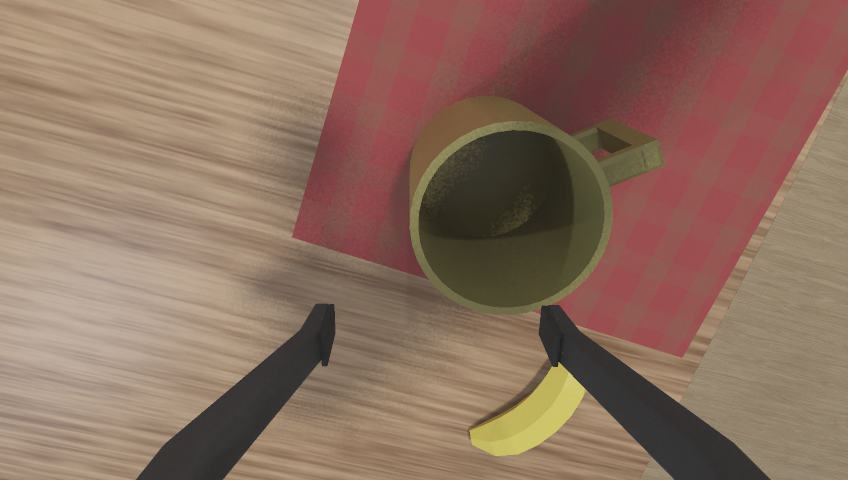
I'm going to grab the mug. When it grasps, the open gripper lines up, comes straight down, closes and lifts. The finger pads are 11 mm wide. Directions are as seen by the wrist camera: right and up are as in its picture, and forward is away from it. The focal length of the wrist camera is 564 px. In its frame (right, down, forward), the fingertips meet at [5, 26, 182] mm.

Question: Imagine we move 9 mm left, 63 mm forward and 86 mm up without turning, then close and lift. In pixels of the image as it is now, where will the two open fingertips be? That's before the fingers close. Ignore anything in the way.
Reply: [337, 99] and [489, 102]

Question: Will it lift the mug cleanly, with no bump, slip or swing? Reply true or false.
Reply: false
